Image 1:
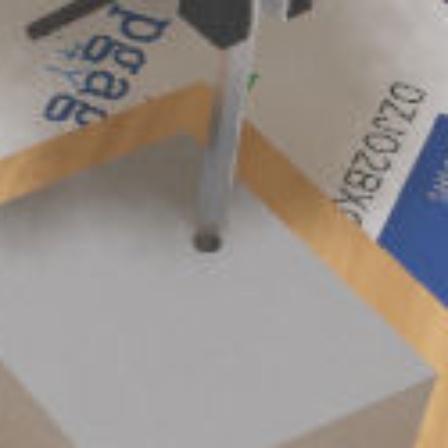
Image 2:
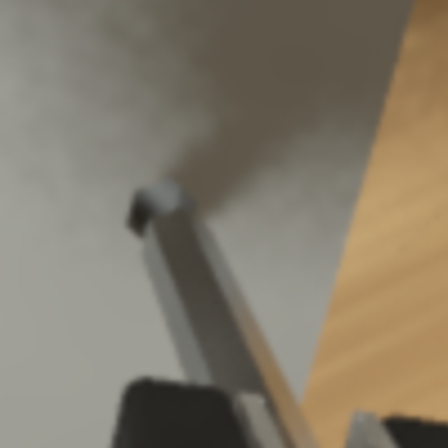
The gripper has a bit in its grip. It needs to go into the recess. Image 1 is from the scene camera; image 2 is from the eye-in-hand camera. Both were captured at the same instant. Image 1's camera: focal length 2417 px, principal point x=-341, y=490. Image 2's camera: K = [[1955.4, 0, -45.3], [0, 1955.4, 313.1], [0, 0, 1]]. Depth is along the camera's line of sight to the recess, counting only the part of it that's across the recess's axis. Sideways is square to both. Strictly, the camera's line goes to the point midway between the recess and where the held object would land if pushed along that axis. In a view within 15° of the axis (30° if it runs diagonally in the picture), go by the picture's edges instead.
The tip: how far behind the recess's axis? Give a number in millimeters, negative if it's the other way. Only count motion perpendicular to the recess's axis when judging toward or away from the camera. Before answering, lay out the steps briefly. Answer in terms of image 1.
Image 1: tip at x=212, y=214, recess at x=206, y=242
Image 2: tip at x=175, y=240, recess at x=161, y=214
Let g be the gap along the axis, d the offset away from image 1's camera, and s the offset to the right in image 1
s ≈ -0.1 mm
In image 1 it looks 5.4 mm out along the axis: 0.73 g + 0.68 d = 5.4
In image 2 it looks -0.1 mm across the axis (right is positive): 1.0 d + 0.07 s = -0.1
Solving: g = 7.5 mm, d = -0.1 mm
Answer: -0.1

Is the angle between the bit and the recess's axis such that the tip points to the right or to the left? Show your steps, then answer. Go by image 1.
Tip at x=212, y=214
30 mm back along its center line: x=229, y=95
If it were straight, that would be at x=238, y=94
The difference has a component of 8.3 px to the left
At about 5.62 px/mm, that's 8.3 / 5.62 = 1.5 mm
Its rear end leans asin(1.5 / 30) = 3° that way, so its tip points to the right
Answer: Right
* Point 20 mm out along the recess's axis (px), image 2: x=206, y=293
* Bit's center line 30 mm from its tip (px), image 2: x=230, y=369
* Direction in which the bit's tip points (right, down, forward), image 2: [-0.01, -0.32, 0.95]
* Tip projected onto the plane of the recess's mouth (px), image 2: x=160, y=213
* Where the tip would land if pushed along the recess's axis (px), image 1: x=206, y=242
